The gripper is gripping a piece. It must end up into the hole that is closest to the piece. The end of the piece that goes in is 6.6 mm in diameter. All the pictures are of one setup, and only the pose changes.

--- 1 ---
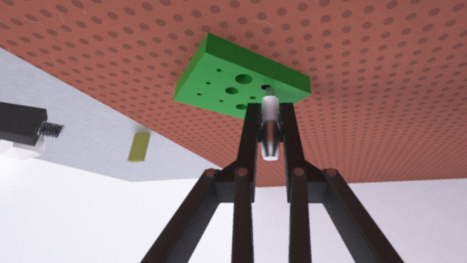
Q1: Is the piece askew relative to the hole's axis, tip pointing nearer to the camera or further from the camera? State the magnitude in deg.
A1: 0.0 degrees
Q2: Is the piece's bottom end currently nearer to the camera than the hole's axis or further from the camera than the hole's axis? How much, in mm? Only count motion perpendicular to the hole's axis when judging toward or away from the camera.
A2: 3 mm further
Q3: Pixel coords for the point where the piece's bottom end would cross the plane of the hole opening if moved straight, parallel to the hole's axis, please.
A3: [270, 89]
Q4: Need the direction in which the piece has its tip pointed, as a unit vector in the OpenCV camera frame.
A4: [0.01, -0.88, 0.47]

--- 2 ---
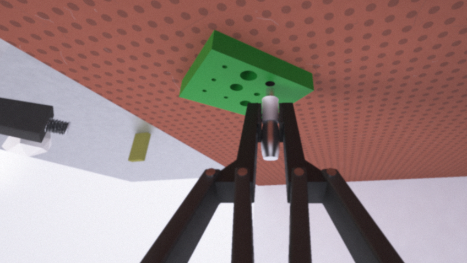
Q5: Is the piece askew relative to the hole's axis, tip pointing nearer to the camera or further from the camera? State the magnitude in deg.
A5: 0.0 degrees
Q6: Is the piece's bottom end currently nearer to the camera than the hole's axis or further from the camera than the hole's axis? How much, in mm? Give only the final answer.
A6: 0 mm
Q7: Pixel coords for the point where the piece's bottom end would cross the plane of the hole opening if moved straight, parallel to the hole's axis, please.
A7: [270, 83]
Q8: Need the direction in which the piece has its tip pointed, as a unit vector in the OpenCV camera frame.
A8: [0.01, -0.88, 0.47]

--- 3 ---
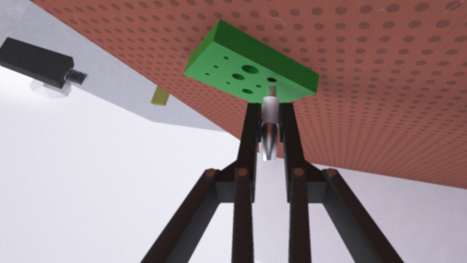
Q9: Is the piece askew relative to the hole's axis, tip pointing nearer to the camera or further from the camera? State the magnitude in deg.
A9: 4.3 degrees nearer
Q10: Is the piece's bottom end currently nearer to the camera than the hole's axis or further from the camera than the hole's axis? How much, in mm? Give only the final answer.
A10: 0 mm
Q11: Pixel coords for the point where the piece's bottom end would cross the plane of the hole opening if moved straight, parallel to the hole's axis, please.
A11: [273, 80]
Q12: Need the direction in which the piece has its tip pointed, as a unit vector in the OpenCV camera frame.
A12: [0.07, -0.96, 0.25]

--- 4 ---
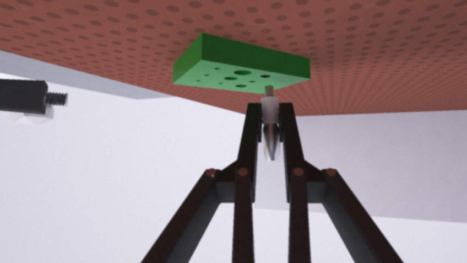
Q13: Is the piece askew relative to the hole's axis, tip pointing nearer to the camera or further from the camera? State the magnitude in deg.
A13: 4.2 degrees further
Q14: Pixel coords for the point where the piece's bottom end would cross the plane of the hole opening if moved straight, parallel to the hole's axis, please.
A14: [268, 76]
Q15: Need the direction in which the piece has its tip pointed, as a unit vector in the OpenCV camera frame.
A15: [-0.04, -0.98, 0.21]

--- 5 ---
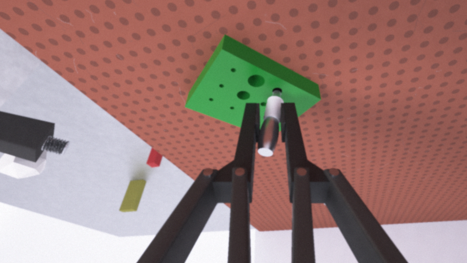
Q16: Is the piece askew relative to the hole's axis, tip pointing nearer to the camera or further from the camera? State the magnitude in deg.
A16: 3.4 degrees further
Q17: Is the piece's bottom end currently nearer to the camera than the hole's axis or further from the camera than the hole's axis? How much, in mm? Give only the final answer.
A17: 2 mm further
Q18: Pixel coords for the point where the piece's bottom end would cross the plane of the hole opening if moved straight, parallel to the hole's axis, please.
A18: [277, 92]
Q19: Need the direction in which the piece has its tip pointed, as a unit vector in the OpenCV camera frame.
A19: [0.17, -0.73, 0.66]

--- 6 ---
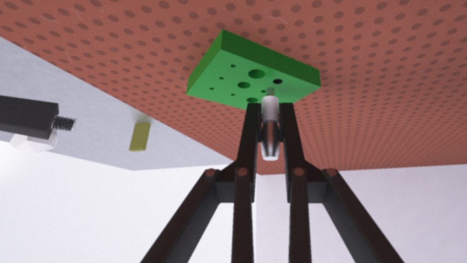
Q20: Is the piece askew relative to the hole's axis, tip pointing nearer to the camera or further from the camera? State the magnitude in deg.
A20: 2.9 degrees further
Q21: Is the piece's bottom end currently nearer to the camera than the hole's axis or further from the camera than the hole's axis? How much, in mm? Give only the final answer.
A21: 0 mm
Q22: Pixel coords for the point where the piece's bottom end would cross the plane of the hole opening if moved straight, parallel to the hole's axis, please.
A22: [269, 81]
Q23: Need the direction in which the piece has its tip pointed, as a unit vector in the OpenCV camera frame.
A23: [0.01, -0.88, 0.47]

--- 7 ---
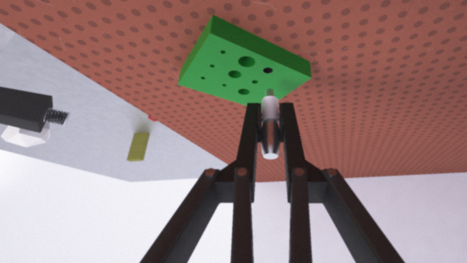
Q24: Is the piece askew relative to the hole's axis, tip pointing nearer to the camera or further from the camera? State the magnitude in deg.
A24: 6.9 degrees further
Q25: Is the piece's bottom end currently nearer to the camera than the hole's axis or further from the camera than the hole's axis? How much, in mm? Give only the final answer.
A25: 6 mm further
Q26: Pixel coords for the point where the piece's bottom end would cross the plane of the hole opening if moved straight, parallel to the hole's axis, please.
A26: [269, 74]
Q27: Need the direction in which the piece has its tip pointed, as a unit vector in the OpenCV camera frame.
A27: [0.00, -0.82, 0.58]

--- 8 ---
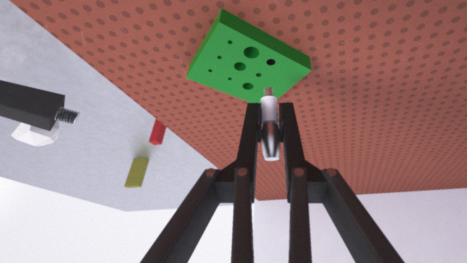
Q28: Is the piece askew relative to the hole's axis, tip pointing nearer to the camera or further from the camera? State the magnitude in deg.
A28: 8.9 degrees nearer
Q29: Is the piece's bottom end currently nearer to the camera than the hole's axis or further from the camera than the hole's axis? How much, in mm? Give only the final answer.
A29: 2 mm nearer
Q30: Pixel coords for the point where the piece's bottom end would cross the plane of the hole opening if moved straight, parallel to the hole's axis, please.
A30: [268, 60]
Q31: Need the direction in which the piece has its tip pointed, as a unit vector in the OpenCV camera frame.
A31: [-0.04, -0.90, 0.44]
